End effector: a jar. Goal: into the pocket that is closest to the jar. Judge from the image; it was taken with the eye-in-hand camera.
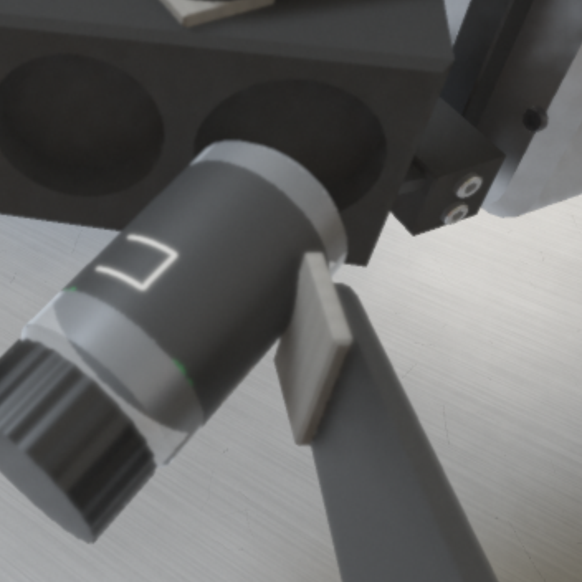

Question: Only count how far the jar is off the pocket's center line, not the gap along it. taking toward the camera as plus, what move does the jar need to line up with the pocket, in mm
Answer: -2 mm
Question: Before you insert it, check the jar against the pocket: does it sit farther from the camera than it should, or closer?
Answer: Closer
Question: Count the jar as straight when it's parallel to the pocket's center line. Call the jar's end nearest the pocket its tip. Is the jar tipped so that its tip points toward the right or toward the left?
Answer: Its tip points toward the right.
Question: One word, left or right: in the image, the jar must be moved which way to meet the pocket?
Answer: right
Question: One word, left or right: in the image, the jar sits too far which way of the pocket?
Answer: left
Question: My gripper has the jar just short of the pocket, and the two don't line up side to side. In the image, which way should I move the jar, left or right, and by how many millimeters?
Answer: Right, 1 mm
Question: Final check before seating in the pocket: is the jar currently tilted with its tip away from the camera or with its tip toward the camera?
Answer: It is tilted with its tip 5° toward the camera.
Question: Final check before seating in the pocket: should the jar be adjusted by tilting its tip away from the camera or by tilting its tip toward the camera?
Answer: It should be adjusted by tilting its tip 5° away from the camera.
